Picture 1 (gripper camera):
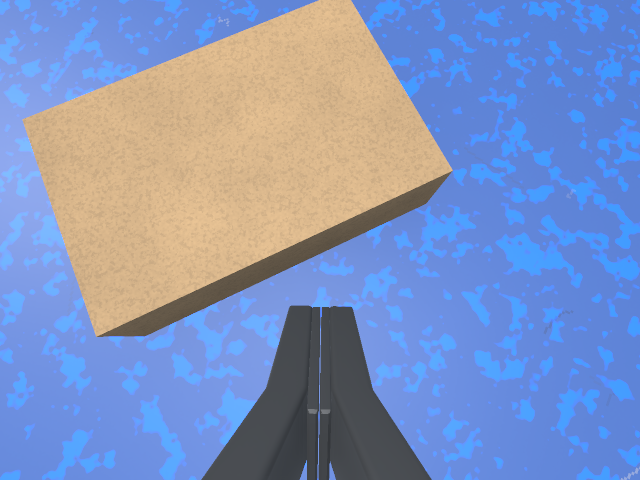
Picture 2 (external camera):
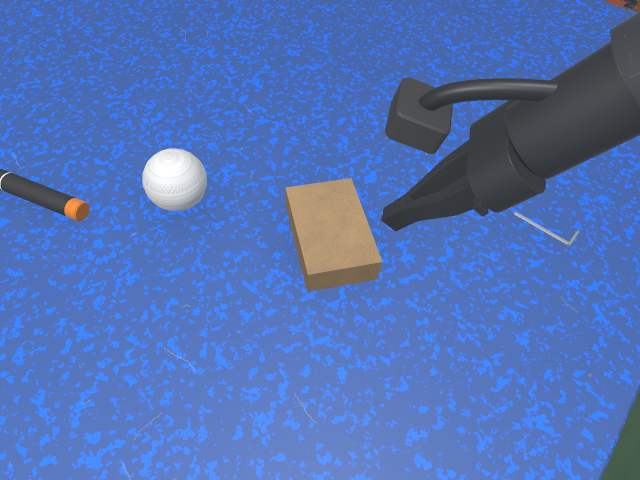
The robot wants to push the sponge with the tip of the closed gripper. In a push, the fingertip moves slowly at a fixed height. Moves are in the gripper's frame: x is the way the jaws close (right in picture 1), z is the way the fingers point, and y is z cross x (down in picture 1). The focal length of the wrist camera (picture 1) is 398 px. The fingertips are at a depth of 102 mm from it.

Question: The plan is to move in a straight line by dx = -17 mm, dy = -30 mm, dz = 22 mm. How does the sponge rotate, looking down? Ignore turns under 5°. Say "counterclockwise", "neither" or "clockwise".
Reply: neither
